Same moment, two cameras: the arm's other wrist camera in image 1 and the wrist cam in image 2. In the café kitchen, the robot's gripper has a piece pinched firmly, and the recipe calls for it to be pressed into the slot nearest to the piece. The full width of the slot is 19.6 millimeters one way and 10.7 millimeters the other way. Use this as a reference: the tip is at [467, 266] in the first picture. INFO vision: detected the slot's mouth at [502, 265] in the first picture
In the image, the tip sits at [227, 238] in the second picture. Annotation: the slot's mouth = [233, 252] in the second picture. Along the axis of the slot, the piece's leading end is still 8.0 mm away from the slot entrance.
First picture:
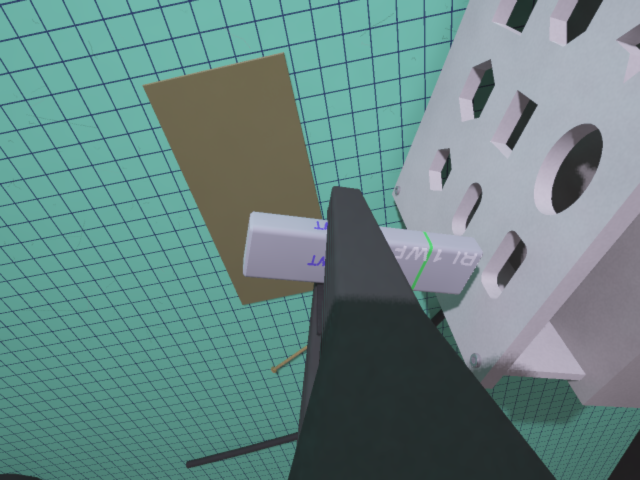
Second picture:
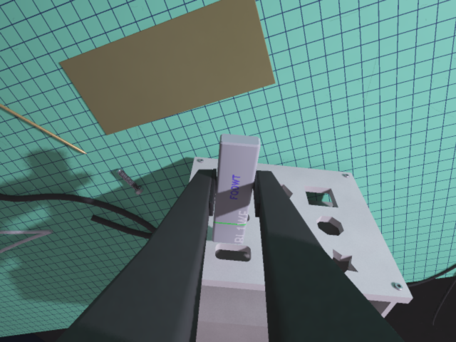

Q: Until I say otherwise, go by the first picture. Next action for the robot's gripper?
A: Shift the piece 1.6 mm up in the image and 4.6 mm towards the camera. Then guide it straight in.
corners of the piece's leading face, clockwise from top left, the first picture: [474, 238], [483, 253], [460, 293], [452, 278]
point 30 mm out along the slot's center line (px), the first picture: [403, 252]
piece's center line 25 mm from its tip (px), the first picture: [385, 258]
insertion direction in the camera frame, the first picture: [0.97, 0.13, 0.22]
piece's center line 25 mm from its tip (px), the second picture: [231, 204]
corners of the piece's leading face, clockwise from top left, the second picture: [213, 232], [241, 234], [241, 244], [212, 241]
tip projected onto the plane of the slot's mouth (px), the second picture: [226, 247]
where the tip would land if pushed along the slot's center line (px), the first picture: [491, 269]
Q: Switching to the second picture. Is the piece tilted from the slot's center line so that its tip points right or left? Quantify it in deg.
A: 0.9 degrees right
